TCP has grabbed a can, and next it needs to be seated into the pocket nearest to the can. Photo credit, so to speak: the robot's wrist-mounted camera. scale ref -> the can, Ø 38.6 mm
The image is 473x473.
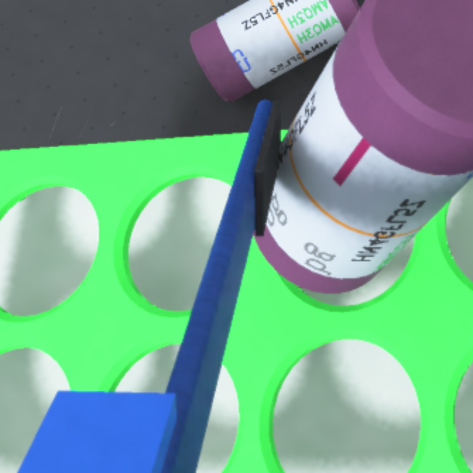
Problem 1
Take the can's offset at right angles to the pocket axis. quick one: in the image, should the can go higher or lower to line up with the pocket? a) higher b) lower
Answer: a
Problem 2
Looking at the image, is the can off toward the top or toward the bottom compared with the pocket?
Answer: It's off toward the bottom of the image.
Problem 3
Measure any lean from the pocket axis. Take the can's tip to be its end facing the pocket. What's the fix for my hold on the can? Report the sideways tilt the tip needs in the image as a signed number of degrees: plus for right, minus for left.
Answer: 33°
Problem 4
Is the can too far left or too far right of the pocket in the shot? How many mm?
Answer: Left, 1.3 mm
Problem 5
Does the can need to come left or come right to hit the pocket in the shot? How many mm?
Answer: Right, 1.3 mm
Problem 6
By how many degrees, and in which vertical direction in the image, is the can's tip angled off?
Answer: 13° down
